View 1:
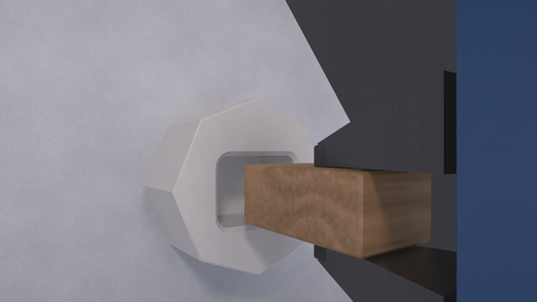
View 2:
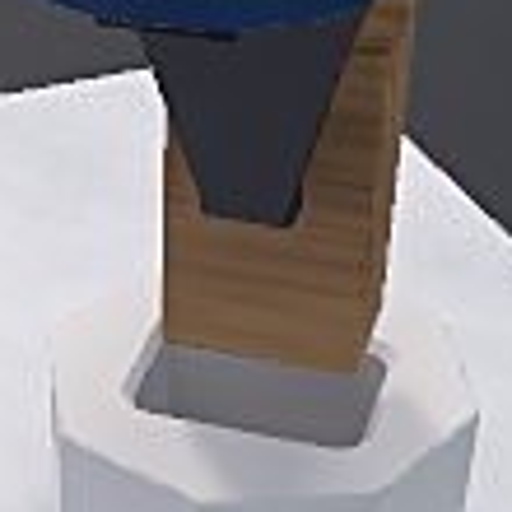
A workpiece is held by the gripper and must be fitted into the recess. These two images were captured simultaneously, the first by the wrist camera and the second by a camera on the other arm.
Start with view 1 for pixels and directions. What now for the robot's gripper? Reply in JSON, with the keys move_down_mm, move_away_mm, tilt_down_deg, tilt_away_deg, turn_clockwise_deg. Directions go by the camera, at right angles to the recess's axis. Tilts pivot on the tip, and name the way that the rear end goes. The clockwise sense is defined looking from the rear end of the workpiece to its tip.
{"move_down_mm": 0.5, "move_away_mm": -1.1, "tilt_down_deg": 0, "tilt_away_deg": 0, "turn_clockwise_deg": 0}
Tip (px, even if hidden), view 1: (277, 191)
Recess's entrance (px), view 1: (261, 190)
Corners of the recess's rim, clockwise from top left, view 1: (219, 156), (296, 155), (296, 219), (219, 230)
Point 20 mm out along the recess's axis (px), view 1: (290, 194)
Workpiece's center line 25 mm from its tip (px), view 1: (319, 197)
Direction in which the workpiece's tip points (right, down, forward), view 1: [-0.59, -0.01, 0.81]
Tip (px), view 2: (272, 324)
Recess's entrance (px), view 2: (262, 374)
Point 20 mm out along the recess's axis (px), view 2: (268, 278)
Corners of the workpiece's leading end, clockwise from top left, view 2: (199, 276), (378, 307), (351, 376), (164, 342)
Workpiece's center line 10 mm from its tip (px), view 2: (275, 275)
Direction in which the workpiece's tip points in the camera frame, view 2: [0.01, 0.75, 0.67]
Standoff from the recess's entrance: 11 mm
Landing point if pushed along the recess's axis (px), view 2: (268, 374)
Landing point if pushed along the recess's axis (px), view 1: (263, 189)
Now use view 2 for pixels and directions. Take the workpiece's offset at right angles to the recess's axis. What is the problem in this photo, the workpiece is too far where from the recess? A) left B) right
B
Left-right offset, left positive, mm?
-1 mm
